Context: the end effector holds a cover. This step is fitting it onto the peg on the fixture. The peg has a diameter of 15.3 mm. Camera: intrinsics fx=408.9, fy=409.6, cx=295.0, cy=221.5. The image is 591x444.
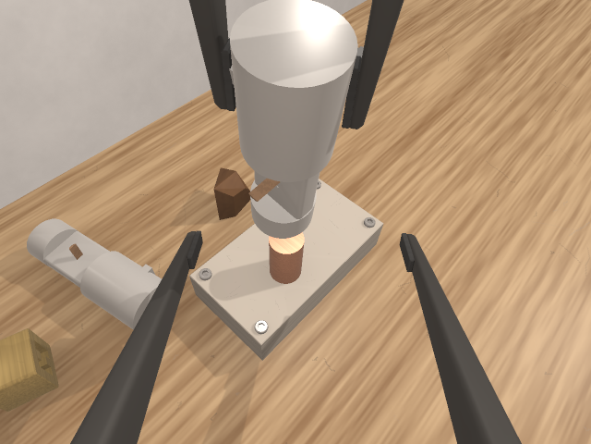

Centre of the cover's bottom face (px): (282, 211)
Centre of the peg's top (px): (286, 238)
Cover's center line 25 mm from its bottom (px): (284, 172)
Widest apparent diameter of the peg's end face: 36 px
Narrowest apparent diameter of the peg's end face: 29 px
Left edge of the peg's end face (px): (268, 238)
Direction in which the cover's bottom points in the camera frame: [-0.06, 0.44, 0.89]
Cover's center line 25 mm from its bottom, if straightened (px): (283, 161)
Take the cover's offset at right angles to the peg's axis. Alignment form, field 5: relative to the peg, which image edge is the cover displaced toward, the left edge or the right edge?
Left edge
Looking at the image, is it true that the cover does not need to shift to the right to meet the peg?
No
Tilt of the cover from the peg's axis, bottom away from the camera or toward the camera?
Away
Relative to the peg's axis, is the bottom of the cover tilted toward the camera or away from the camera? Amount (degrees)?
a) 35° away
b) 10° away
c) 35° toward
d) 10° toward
b
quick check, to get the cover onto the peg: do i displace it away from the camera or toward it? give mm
away from the camera, 7.9 mm
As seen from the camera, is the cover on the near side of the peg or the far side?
near
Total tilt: 10°
